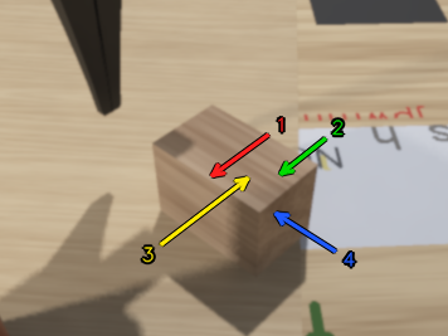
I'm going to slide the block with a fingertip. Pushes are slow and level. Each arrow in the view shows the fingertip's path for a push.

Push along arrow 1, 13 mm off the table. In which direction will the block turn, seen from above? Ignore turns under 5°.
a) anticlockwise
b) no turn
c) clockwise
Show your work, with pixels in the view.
The push goes from [267, 135] to [212, 175].
In the view, it goes mostly left.
The center of mass is at [233, 188]. Projected to the push's height, it's at [233, 199].
The push's line passes above the center of mass.
Pushing left, above the center of mass, turns it counterclockwise.
Answer: a
